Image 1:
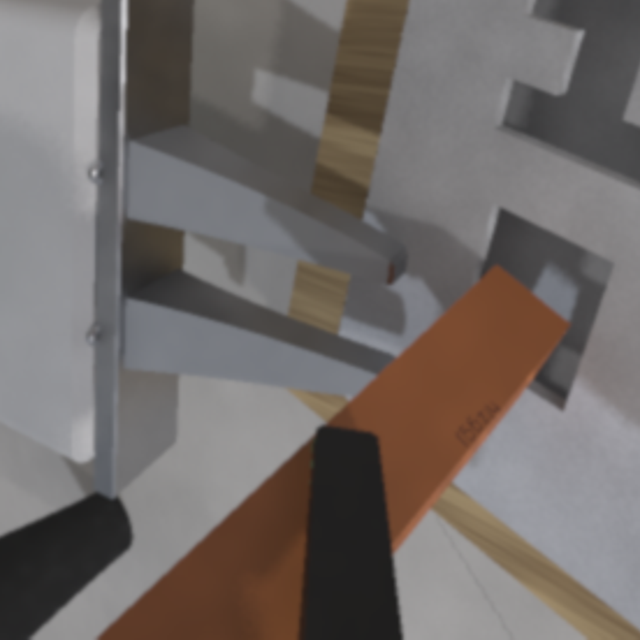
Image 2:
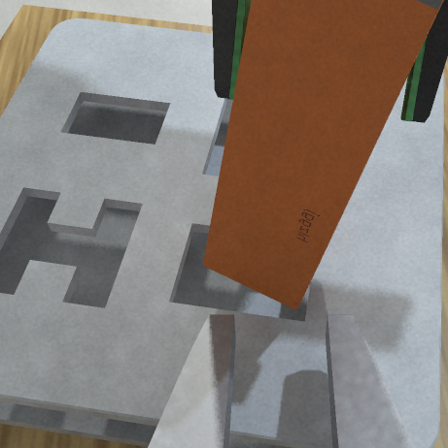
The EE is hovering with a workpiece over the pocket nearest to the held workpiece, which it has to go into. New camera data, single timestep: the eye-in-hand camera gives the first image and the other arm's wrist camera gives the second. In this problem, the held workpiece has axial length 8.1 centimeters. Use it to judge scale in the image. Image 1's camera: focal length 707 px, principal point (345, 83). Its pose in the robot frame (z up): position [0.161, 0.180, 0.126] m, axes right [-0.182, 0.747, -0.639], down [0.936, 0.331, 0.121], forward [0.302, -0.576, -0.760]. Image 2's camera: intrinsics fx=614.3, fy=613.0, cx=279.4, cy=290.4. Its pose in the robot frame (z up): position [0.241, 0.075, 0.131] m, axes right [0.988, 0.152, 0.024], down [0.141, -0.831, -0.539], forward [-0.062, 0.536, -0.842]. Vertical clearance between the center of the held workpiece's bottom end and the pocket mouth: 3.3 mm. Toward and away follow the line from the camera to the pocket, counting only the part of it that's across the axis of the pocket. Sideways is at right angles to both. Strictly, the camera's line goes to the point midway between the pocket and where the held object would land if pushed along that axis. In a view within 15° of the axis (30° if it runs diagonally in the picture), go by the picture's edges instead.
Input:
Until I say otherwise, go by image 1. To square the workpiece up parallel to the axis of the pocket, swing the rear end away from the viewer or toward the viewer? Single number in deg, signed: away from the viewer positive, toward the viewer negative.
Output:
-9
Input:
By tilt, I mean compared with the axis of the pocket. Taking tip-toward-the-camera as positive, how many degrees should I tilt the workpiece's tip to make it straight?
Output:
-9 degrees
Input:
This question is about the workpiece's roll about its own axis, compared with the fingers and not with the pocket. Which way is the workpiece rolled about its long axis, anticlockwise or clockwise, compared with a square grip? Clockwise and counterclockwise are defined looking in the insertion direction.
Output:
clockwise
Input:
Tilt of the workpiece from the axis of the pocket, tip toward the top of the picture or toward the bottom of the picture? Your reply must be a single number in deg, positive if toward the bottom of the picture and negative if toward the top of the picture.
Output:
-5
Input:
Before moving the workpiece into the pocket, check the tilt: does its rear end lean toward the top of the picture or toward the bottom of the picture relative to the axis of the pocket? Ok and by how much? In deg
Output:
down, 5°
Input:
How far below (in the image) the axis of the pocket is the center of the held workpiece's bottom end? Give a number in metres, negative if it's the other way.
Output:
0.001
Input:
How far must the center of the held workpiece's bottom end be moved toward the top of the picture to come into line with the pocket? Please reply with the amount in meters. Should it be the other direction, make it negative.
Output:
0.001
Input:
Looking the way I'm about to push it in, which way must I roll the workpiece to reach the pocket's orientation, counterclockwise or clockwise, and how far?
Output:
Counterclockwise, 14°.
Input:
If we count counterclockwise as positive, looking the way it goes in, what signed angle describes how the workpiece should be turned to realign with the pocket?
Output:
14°
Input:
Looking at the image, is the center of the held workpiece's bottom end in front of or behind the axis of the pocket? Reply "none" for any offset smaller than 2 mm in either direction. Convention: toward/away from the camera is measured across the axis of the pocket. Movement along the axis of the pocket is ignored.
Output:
behind
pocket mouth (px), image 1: (528, 306)
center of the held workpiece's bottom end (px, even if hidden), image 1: (510, 330)
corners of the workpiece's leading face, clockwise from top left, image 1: (501, 268), (566, 320), (518, 389), (461, 339)
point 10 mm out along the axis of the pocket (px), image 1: (499, 329)
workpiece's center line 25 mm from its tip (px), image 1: (421, 427)
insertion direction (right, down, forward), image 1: [0.64, -0.12, 0.76]
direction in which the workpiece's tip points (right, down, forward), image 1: [0.65, -0.29, 0.70]
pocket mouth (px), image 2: (245, 269)
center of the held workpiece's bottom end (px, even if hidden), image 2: (262, 265)
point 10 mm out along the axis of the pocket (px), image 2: (244, 241)
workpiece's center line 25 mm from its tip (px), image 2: (288, 187)
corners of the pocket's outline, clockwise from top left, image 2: (192, 223), (317, 240), (304, 321), (168, 301)
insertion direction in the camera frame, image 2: [-0.02, 0.54, 0.84]
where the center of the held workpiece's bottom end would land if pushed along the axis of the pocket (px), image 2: (262, 274)
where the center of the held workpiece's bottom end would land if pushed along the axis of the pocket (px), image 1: (519, 323)
